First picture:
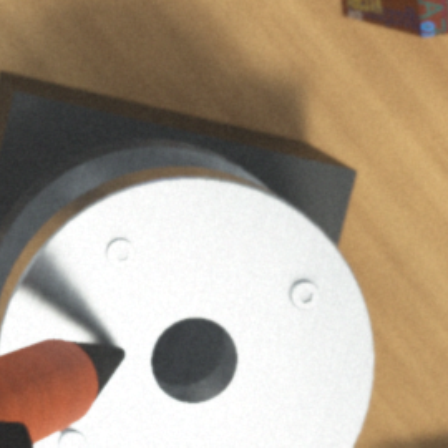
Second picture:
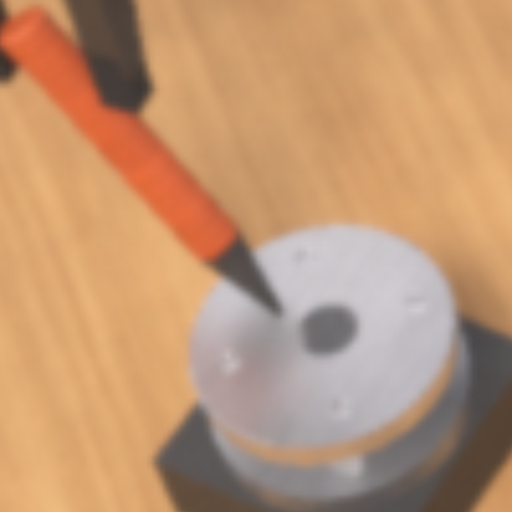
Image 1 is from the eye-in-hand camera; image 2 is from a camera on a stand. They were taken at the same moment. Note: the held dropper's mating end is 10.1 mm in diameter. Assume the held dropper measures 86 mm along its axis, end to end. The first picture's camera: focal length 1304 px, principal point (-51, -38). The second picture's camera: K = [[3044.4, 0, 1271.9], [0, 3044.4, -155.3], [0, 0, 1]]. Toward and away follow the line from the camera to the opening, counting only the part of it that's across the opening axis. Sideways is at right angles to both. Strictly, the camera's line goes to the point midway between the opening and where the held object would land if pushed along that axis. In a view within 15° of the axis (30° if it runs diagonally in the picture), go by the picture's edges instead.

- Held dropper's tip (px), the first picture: (120, 353)
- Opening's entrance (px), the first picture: (194, 360)
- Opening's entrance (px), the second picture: (328, 329)
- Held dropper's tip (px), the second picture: (281, 313)
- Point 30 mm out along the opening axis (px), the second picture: (301, 251)
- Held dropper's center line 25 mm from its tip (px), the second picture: (208, 232)
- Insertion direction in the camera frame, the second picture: [-0.06, 0.65, 0.76]
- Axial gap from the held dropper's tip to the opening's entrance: 0.7 mm
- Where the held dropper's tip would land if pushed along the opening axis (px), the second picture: (281, 315)
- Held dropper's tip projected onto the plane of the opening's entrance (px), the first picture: (119, 352)
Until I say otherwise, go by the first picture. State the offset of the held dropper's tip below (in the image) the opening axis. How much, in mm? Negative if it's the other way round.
-1.4
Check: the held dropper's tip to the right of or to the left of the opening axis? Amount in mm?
Left, 10.6 mm
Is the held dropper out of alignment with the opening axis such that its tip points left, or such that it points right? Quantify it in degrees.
Right, 31 degrees
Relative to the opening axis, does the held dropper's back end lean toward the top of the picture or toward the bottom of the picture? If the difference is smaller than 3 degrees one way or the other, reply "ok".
Up
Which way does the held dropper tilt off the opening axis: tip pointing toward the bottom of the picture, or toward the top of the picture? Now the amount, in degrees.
Down, 9 degrees
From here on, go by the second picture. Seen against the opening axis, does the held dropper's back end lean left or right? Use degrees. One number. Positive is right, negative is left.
-19
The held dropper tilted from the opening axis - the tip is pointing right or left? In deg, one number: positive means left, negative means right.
-19
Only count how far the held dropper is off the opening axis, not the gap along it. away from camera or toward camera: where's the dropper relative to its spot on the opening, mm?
away from camera, 7.5 mm
